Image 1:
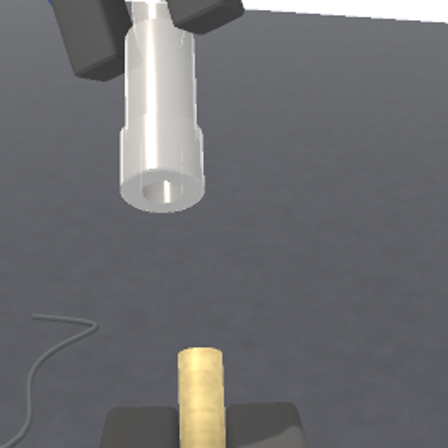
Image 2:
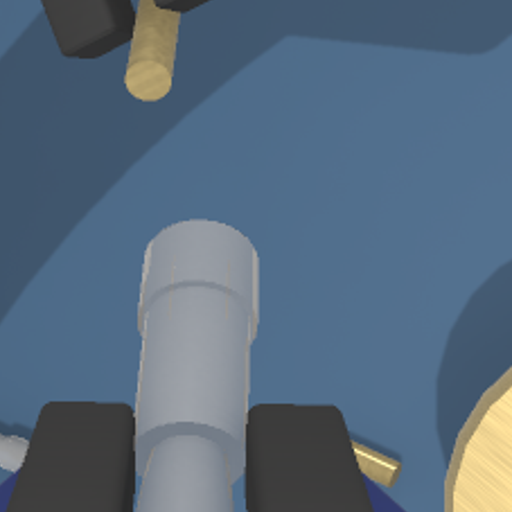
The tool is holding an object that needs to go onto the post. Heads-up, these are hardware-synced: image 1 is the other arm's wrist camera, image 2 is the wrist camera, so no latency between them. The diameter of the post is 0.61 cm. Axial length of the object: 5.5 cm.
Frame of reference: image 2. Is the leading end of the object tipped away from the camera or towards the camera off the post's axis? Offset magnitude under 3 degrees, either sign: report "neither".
neither
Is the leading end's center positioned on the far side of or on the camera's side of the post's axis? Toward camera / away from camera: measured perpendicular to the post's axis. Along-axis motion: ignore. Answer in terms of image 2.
Far side
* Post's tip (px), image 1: (200, 354)
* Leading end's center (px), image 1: (162, 192)
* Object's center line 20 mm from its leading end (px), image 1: (160, 86)
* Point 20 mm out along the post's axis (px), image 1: (195, 224)
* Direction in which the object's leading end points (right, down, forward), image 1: [0.03, 0.94, -0.33]
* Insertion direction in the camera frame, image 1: [0.03, 0.95, -0.31]
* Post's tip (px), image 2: (148, 80)
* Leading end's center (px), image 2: (201, 262)
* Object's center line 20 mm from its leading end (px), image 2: (192, 391)
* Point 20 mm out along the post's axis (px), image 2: (133, 173)
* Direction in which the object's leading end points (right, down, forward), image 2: [0.08, -0.73, 0.68]
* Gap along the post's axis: 30.2 mm
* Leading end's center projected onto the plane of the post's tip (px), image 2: (213, 113)
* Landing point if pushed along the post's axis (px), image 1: (165, 374)
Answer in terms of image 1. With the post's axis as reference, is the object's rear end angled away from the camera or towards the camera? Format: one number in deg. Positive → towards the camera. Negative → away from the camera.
-1
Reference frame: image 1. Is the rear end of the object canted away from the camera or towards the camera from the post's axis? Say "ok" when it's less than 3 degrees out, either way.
ok
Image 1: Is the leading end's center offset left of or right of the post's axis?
Left
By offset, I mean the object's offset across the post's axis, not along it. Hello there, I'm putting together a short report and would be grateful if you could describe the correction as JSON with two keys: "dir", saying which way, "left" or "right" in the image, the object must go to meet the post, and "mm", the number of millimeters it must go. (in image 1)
{"dir": "right", "mm": 4.9}
